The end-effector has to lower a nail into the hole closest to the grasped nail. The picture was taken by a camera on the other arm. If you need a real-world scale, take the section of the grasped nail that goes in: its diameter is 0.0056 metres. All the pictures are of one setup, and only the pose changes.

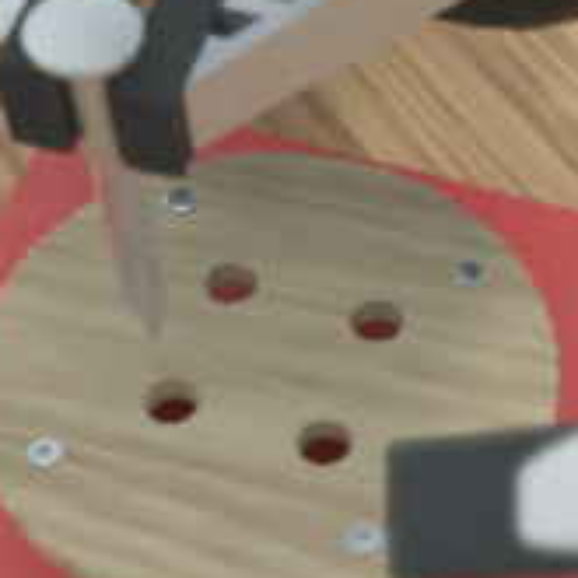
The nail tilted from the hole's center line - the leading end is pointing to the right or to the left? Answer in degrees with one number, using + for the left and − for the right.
0
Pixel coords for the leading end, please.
[156, 338]
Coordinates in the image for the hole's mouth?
[171, 401]
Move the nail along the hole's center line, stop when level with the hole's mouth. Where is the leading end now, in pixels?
[171, 401]

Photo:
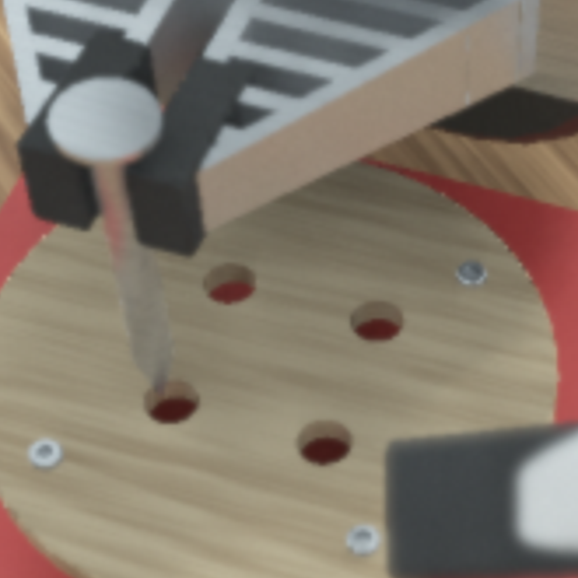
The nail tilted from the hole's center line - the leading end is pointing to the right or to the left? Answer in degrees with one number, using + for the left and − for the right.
+1
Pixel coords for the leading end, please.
[160, 392]
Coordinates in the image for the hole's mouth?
[171, 401]
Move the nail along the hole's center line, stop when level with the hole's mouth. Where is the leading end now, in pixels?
[161, 393]

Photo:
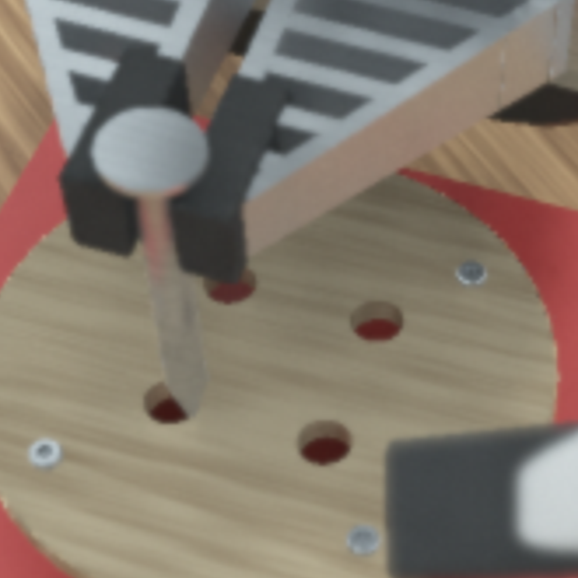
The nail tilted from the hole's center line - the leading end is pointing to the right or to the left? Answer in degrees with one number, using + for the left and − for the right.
+2
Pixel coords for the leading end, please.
[192, 416]
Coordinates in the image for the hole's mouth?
[171, 401]
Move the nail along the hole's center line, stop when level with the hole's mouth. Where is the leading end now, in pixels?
[192, 417]

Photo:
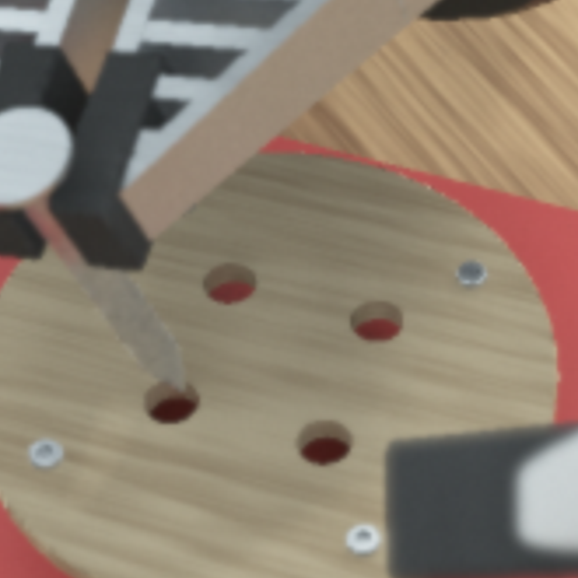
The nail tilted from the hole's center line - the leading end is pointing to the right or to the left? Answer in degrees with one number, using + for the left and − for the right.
-14
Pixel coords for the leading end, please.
[183, 389]
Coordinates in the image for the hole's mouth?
[171, 401]
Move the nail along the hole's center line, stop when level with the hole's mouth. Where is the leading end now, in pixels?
[187, 406]

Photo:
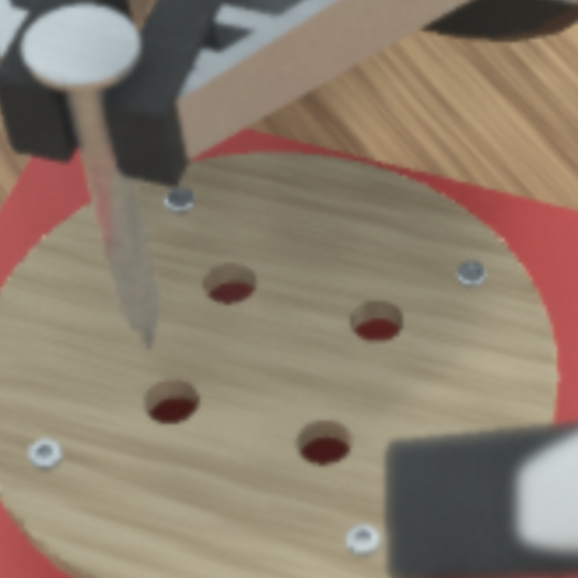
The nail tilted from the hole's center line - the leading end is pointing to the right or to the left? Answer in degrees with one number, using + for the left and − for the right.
+1
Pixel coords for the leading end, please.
[149, 347]
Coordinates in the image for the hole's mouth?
[171, 401]
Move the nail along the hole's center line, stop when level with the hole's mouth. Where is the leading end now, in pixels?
[157, 381]

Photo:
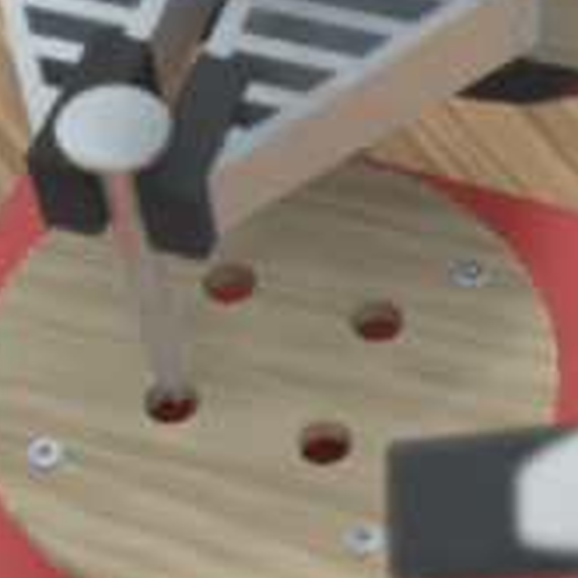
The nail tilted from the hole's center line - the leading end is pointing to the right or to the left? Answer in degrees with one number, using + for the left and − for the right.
0
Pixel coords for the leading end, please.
[177, 401]
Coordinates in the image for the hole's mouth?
[171, 401]
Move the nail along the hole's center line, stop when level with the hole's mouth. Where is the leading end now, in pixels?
[177, 403]

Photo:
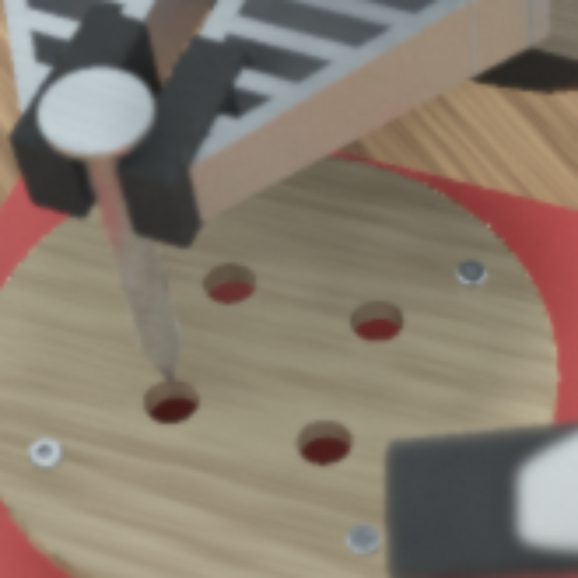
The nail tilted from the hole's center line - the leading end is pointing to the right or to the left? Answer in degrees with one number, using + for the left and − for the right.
-1
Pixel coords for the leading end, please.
[171, 380]
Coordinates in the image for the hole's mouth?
[171, 401]
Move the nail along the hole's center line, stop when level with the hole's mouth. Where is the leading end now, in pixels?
[174, 394]

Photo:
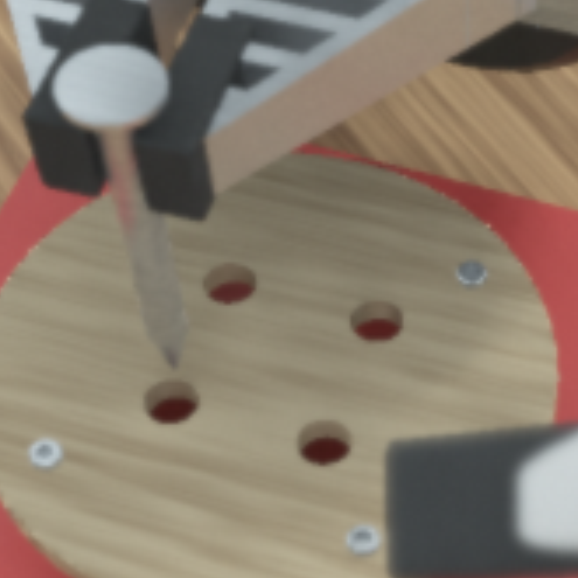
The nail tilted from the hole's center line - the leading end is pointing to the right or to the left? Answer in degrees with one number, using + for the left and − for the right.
0
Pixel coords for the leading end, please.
[175, 367]
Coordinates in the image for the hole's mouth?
[171, 401]
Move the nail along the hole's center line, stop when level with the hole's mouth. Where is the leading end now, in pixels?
[178, 379]
